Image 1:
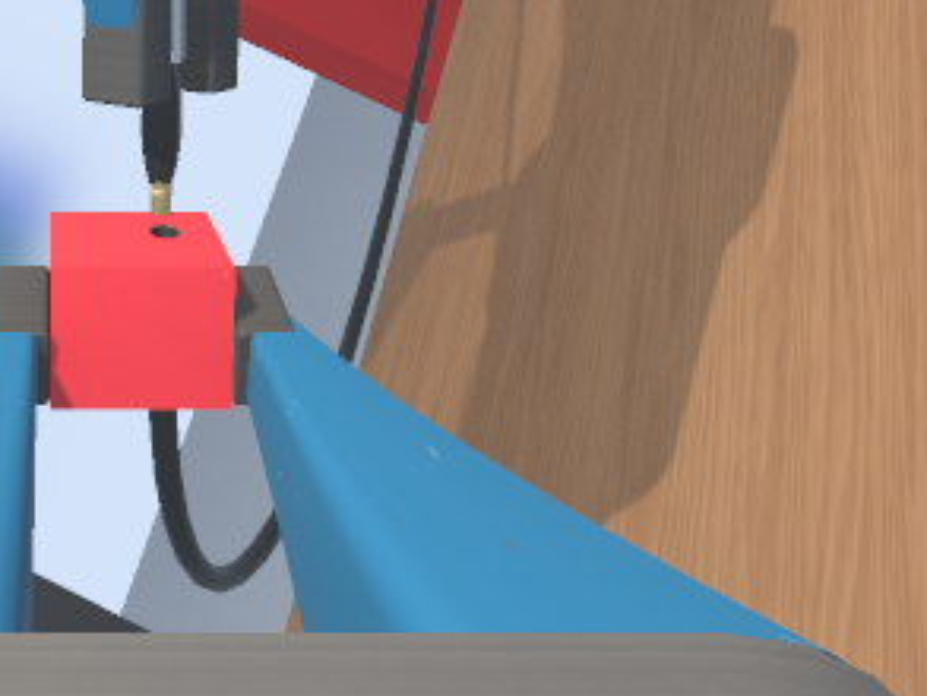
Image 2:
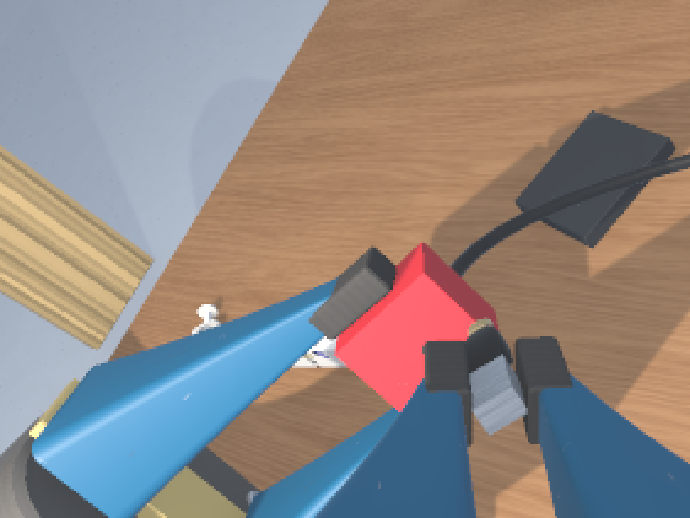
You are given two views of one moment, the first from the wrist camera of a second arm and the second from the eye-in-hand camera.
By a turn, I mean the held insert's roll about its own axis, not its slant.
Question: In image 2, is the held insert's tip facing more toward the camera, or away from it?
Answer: away
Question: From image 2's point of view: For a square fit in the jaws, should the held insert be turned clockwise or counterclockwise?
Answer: clockwise
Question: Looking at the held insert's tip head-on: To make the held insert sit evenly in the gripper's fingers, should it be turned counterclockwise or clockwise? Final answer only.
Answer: counterclockwise
